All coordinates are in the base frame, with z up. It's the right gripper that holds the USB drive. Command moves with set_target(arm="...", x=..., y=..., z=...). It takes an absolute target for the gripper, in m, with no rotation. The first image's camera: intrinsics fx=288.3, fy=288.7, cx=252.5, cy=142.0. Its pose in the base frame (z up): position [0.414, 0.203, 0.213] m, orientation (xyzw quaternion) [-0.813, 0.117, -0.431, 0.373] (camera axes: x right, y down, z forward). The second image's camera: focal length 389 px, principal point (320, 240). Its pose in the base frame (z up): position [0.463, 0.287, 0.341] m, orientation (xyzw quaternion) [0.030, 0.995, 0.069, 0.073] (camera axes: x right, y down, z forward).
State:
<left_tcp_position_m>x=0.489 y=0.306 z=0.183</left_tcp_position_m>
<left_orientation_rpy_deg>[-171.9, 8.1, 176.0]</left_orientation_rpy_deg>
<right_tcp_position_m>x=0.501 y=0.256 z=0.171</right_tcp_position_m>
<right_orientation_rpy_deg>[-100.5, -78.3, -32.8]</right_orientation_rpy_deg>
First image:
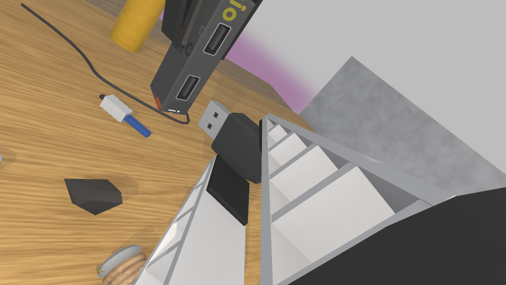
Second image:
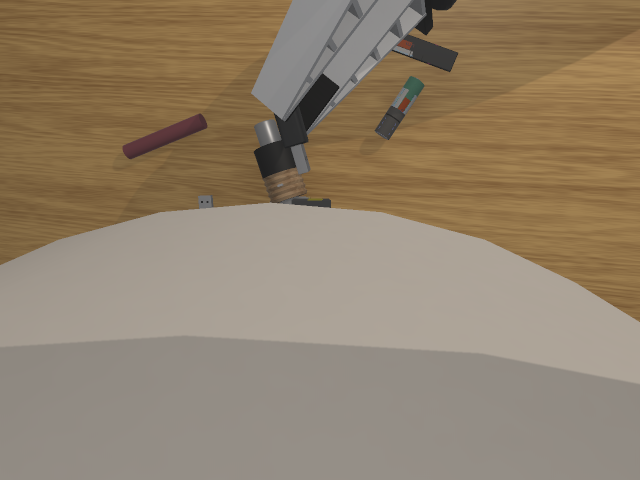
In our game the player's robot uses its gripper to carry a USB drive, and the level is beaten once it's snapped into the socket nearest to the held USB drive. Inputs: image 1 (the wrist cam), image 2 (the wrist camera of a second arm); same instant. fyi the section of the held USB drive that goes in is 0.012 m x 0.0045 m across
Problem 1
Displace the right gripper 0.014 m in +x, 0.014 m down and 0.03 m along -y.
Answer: set_target(arm="right", x=0.515, y=0.226, z=0.157)
